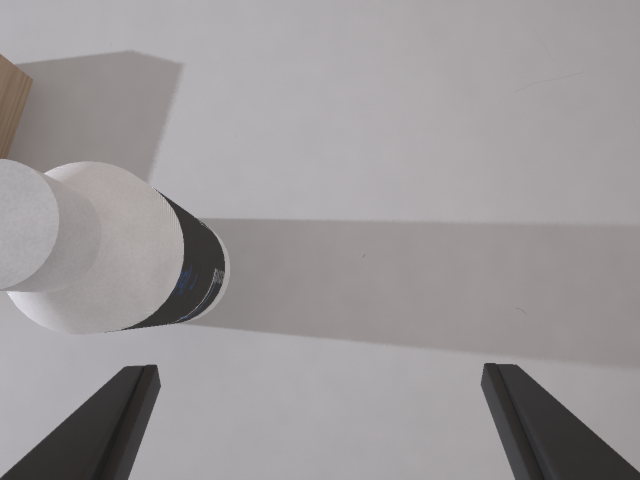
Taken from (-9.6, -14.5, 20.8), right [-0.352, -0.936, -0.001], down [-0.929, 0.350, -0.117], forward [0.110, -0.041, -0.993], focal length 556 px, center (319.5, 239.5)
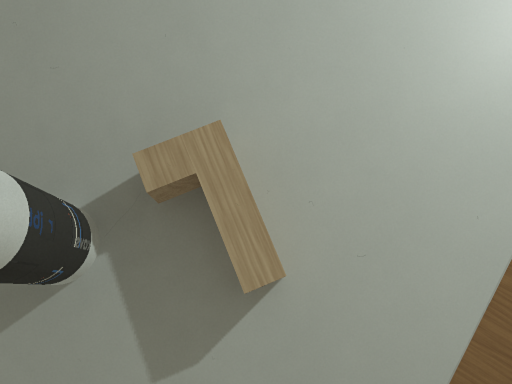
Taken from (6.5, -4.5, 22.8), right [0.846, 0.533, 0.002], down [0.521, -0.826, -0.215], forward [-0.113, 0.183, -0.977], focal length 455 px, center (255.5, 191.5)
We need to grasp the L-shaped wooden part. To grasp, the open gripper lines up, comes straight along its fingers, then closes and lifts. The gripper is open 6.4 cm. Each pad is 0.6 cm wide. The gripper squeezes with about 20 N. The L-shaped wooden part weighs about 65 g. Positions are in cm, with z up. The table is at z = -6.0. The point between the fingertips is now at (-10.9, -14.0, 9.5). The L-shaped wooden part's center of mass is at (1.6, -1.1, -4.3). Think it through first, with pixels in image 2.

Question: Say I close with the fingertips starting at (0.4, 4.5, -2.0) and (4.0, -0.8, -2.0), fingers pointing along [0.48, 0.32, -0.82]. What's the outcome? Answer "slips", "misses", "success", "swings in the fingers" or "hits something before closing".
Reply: Open fingertips: (250, 100) and (252, 208)
Their height above the table: 4.0 cm
Way in: clear.
Between the pads: nothing. They close 0.7 cm short of it.
Answer: misses
